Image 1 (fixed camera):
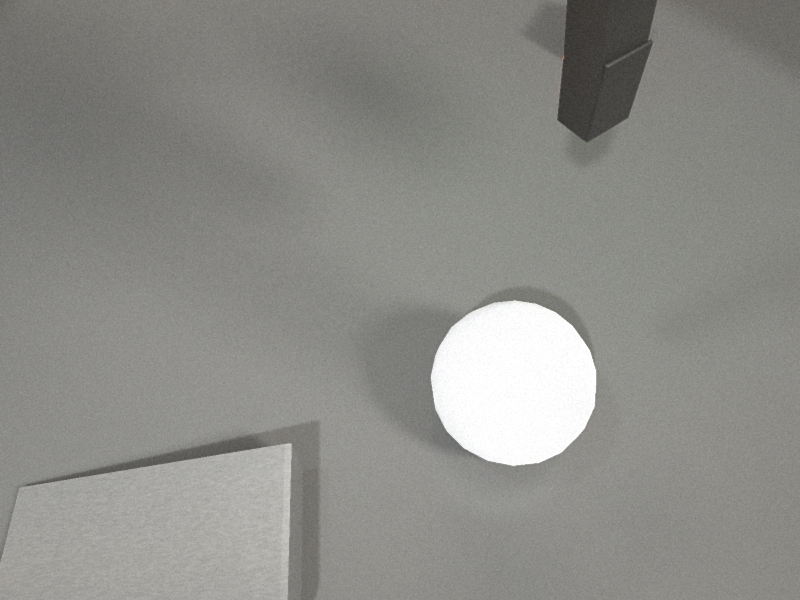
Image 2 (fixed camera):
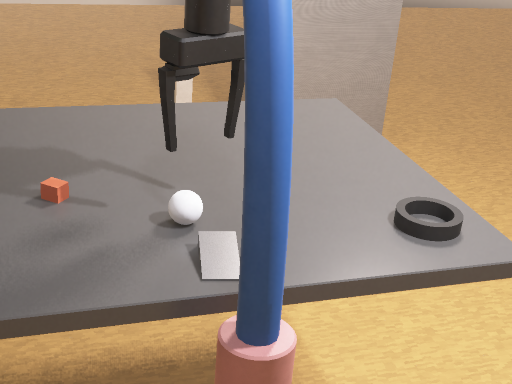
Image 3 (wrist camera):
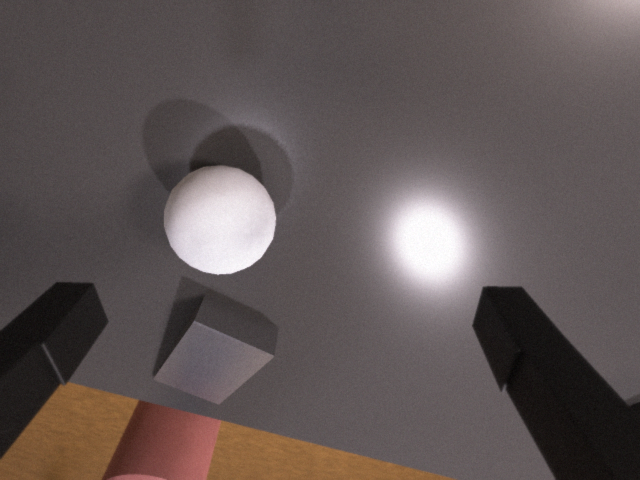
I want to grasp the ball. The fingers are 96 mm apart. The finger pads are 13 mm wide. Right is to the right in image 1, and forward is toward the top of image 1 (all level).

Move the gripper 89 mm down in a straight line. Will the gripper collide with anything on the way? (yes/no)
yes
